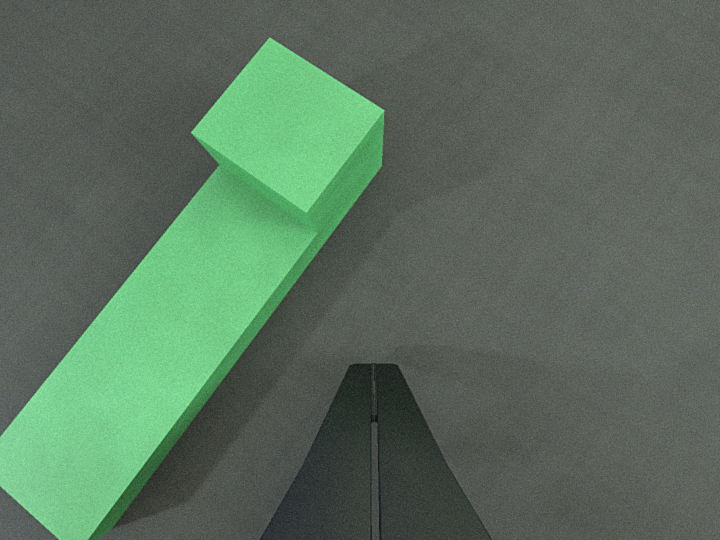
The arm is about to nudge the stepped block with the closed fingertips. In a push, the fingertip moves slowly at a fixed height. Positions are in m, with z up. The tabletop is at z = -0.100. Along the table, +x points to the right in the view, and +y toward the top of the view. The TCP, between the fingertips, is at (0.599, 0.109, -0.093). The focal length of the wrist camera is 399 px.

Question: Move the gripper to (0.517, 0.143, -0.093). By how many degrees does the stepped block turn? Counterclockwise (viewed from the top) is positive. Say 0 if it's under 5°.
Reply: -39
